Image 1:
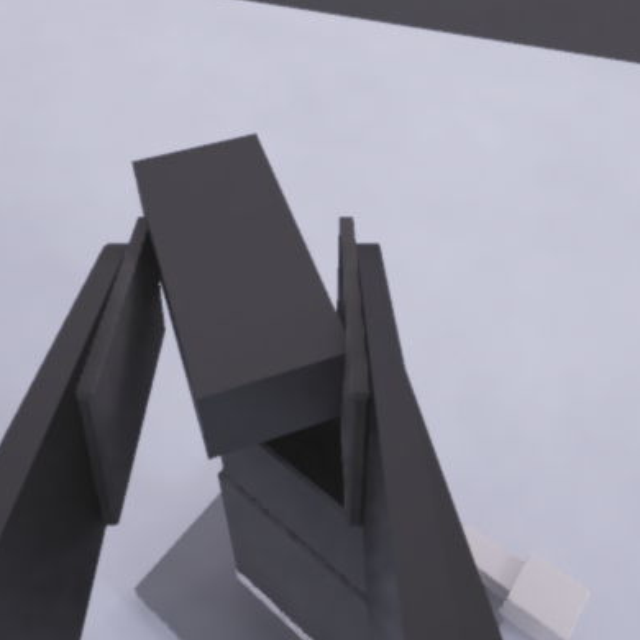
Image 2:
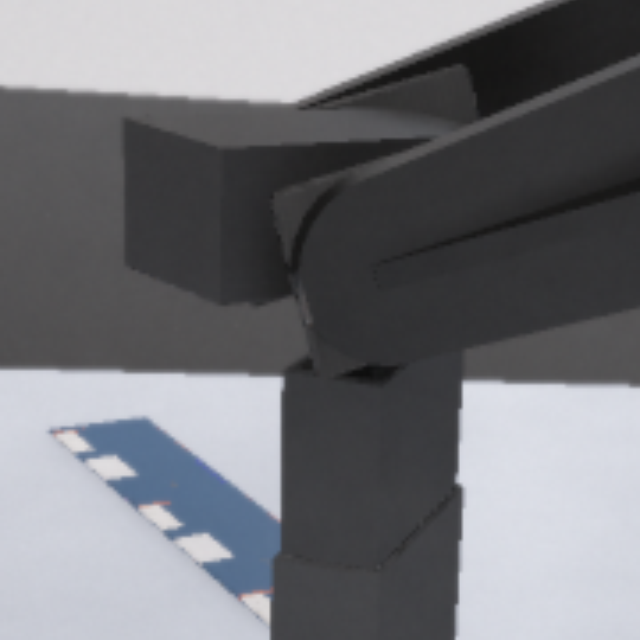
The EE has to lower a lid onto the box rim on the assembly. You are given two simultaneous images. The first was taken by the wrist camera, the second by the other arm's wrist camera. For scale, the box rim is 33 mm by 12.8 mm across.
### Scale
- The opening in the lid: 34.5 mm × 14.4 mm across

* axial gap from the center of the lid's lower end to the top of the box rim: 13 mm
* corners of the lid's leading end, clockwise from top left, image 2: (124, 268), (393, 240), (491, 272), (220, 306)
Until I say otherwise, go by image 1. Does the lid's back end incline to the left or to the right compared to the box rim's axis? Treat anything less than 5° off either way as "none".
none
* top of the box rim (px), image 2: (379, 343)
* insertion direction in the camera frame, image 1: [0.00, 0.70, 0.72]
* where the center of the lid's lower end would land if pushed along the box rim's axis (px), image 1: (242, 364)
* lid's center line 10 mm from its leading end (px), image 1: (233, 276)
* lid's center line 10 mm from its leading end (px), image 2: (317, 184)
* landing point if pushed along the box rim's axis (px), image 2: (313, 379)
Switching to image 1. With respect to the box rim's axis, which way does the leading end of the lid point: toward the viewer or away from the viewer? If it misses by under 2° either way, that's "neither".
neither
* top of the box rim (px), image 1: (321, 440)
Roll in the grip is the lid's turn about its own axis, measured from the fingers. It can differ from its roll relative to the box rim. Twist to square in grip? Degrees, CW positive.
+20°
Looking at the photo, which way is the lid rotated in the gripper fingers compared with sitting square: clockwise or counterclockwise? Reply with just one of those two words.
counterclockwise
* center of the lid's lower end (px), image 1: (237, 316)
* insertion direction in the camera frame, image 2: [-0.09, 0.91, 0.40]
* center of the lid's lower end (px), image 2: (315, 270)
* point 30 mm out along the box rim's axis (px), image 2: (387, 107)
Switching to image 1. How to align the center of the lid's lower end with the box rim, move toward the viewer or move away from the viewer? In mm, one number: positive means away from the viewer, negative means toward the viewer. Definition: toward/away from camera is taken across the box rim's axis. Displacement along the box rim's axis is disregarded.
-14
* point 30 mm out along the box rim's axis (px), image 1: (325, 327)
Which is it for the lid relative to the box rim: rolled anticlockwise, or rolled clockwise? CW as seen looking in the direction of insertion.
clockwise
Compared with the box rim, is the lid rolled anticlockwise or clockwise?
clockwise
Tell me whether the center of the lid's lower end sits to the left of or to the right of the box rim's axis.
left
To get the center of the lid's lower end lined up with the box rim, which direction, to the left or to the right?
right
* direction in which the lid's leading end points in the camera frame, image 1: [-0.02, 0.68, 0.73]
